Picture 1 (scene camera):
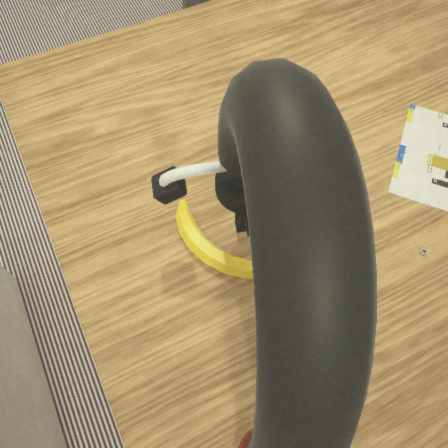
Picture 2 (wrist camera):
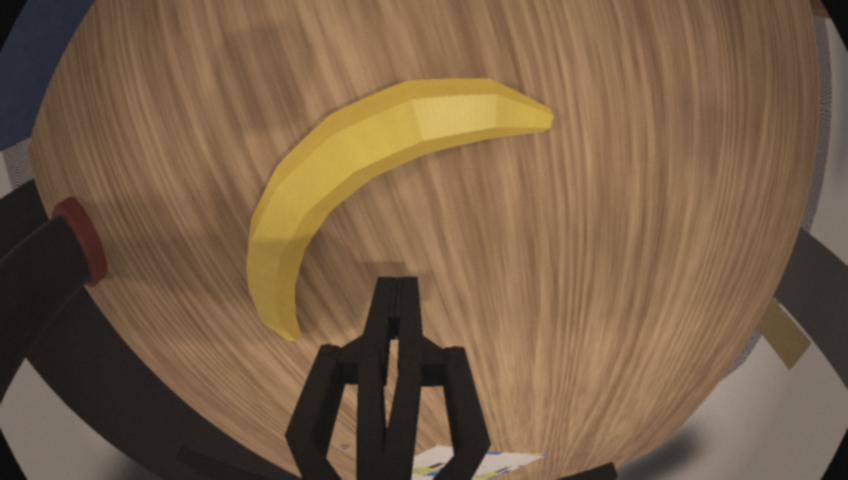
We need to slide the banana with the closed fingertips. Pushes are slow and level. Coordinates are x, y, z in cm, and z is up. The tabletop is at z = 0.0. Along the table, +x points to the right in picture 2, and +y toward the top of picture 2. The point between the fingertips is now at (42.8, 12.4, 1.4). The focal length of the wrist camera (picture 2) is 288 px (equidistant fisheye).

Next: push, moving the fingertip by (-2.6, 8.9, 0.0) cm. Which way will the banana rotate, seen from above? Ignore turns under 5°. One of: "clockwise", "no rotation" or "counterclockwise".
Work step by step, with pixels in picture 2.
The push goes from (398, 288) to (322, 98).
In picture 2, it goes mostly up.
The center of mass is at (325, 206).
The push's line passes right of the center of mass.
Pushing up, right of the center of mass, turns it counterclockwise.
Answer: counterclockwise
